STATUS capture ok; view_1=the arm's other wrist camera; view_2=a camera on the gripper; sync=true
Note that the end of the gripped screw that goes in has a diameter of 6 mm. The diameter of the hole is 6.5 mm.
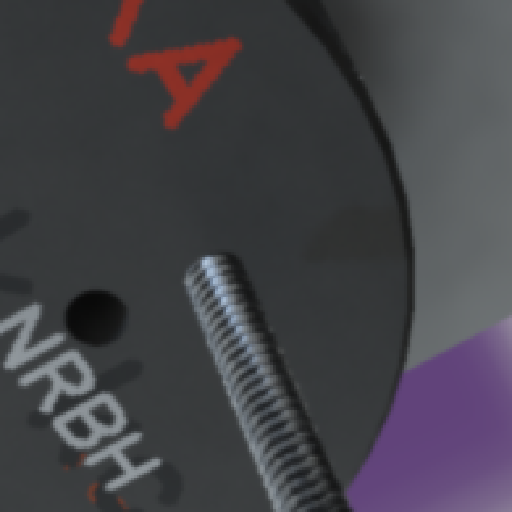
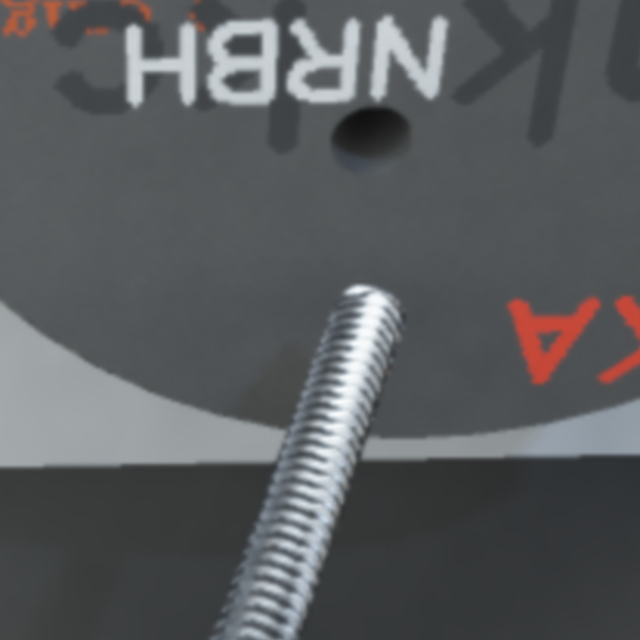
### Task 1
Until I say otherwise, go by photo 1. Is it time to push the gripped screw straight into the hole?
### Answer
Not yet. Tilt the gripped screw's tail end 11° to the left and 17° toward the viewer, pivoting on its tip. Move the gripped screw 11.7 mm to the left and 6.6 mm away from the viewer. Then push it straight in.
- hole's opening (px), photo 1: x=96, y=318
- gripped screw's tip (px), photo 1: x=213, y=273
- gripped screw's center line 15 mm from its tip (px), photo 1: x=261, y=387
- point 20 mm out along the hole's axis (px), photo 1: x=97, y=432
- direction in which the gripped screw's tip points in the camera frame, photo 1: [-0.31, -0.71, 0.63]
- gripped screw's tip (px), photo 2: x=371, y=311
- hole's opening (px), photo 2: x=371, y=141
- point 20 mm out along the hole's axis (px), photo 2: x=406, y=304
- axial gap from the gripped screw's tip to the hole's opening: 4.8 mm
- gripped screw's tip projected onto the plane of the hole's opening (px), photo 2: x=364, y=274
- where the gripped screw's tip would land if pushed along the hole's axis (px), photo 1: x=209, y=250
